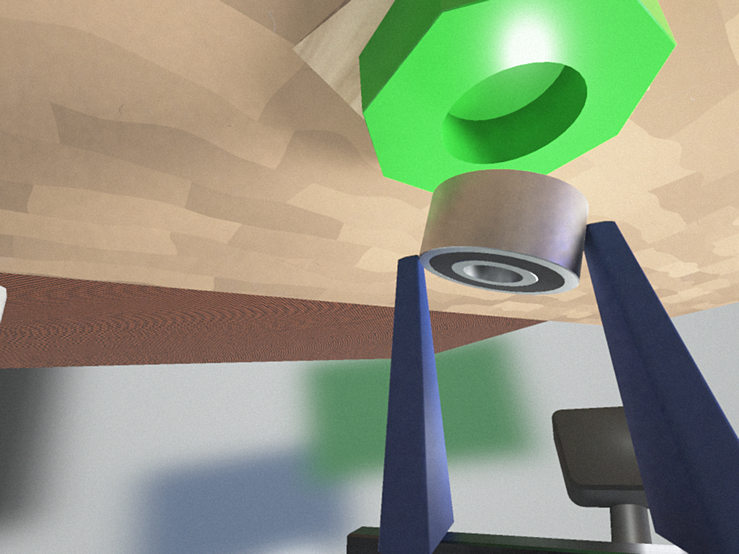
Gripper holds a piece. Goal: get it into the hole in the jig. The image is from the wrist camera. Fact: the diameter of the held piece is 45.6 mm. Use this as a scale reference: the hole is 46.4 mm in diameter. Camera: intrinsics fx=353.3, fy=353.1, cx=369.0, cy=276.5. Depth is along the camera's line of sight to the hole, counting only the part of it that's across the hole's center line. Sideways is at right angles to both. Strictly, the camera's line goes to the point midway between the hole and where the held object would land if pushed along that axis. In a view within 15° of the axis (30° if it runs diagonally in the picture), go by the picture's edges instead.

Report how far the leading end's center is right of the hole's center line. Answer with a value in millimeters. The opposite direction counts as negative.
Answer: -6.9
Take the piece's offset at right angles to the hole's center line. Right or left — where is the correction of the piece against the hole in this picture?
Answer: Right
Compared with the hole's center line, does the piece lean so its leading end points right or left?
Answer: right
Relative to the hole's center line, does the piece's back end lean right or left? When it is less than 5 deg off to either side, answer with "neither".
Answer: left
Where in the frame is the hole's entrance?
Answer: (509, 122)
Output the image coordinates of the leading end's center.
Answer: (504, 208)
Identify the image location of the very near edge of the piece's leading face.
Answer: (494, 168)
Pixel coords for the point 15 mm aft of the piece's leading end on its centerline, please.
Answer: (496, 252)
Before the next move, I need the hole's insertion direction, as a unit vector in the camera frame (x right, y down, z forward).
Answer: [-0.06, -0.95, 0.31]
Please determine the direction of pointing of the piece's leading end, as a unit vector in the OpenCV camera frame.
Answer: [0.24, -0.95, 0.19]
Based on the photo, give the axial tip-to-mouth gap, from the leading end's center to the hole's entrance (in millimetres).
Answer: 32.2
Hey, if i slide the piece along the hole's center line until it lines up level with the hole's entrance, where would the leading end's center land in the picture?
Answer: (487, 125)
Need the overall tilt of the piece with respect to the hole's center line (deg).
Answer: 18
